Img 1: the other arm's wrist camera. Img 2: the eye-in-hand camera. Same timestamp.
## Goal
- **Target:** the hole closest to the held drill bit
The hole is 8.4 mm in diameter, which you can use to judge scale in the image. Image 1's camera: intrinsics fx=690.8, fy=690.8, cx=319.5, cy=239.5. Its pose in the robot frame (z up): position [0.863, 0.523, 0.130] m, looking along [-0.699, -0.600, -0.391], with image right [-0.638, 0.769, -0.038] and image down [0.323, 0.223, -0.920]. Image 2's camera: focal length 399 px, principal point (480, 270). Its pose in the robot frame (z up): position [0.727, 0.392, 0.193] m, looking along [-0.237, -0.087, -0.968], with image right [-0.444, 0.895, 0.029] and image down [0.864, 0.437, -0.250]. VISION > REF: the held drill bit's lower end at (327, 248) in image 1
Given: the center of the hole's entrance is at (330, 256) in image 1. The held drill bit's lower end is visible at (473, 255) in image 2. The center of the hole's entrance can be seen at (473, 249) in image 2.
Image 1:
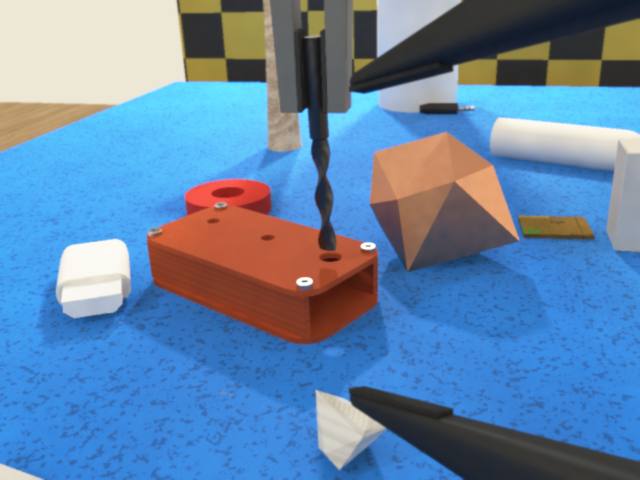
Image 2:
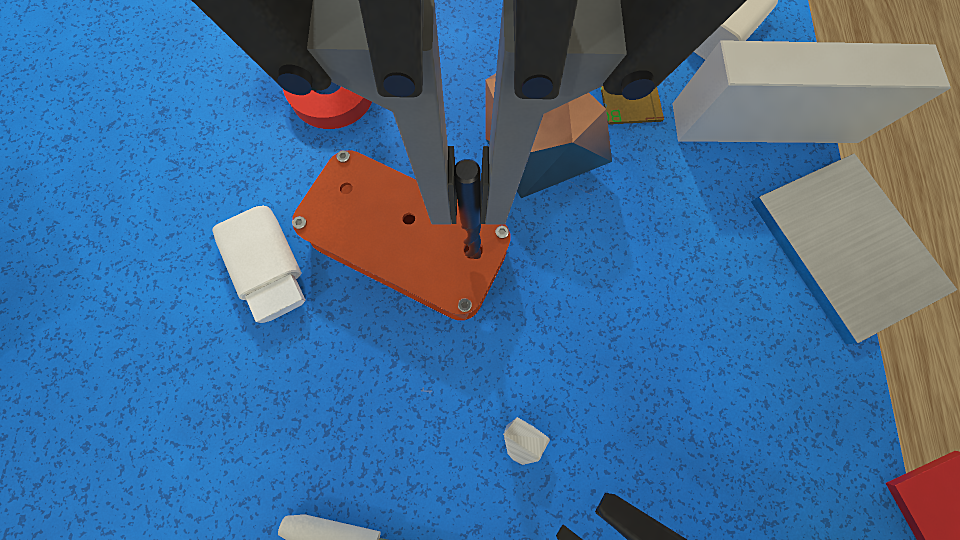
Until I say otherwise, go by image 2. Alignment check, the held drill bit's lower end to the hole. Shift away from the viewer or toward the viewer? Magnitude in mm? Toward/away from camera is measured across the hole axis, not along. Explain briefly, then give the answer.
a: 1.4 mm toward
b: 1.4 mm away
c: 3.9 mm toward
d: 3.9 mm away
Image 2: bottom at (473, 255), hole at (473, 249)
Image 1: bottom at (327, 248), hole at (330, 256)
Let g be the gap along the axis, d the offset away from image 2's camera, and s the offset to the right in image 2
s ≈ 0.0 mm
In image 2 it looks -2.2 mm out along the axis: 0.3 g + 0.95 d = -2.2
In image 1 it looks 3.0 mm out along the axis: 0.91 g + 0.4 d - 0.11 s = 3.0
Solving: g = 5.0 mm, d = -3.9 mm
Final answer: d
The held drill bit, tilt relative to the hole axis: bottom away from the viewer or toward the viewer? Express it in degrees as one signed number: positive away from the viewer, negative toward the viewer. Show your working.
If it were straight, the held drill bit would be seen about 17° from end-on
It's seen about 16° from end-on
Its top leans 17 - 16 = 1° toward the viewer, so its bottom points away from the viewer
Final answer: 1
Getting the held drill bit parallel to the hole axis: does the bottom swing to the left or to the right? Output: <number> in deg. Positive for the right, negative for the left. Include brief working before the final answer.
Bottom at (473, 255)
50 mm back along its center line: (469, 210)
If it were straight, that would be at (475, 209)
The difference has a component of 5.1 px to the left
At about 3.18 px/mm, that's 5.1 / 3.18 = 1.6 mm
Its top leans asin(1.6 / 50) = 2° that way, so its bottom points to the right
Final answer: -2
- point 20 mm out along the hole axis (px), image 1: (329, 207)
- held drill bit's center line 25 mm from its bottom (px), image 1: (323, 185)
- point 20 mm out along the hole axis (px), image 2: (474, 235)
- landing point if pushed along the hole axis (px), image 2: (473, 258)
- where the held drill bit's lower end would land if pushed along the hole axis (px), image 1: (328, 261)
